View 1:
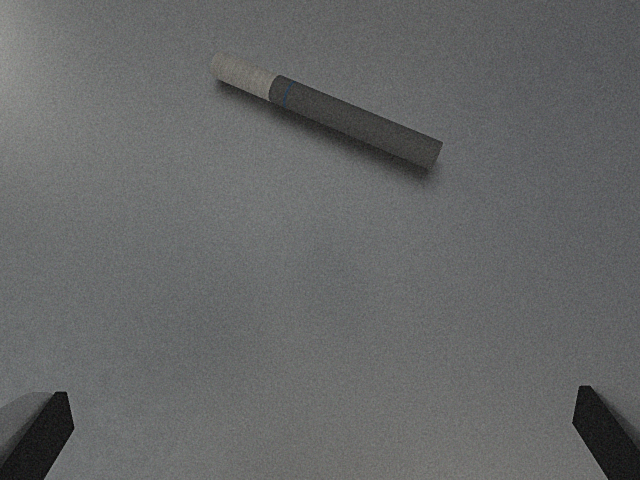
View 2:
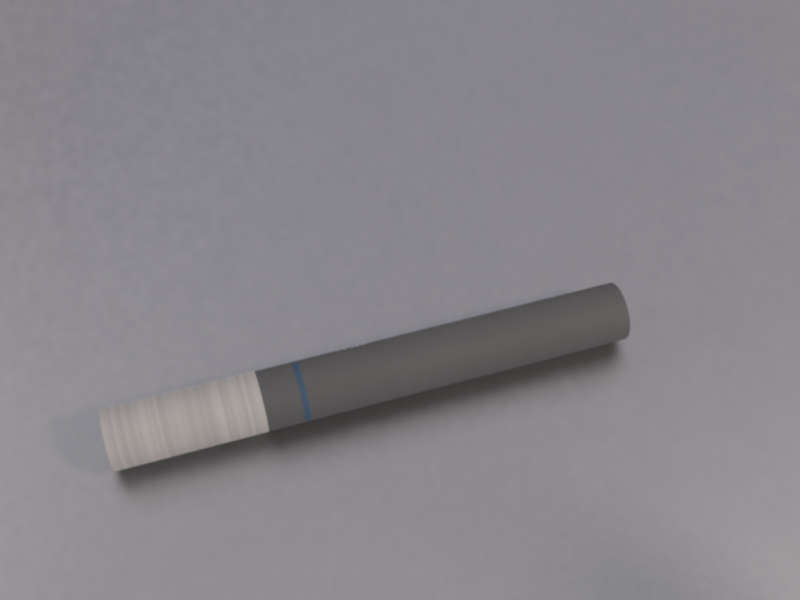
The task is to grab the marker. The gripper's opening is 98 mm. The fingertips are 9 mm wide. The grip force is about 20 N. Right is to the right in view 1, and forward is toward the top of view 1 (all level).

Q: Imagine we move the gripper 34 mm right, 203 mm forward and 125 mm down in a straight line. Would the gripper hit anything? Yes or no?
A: Yes
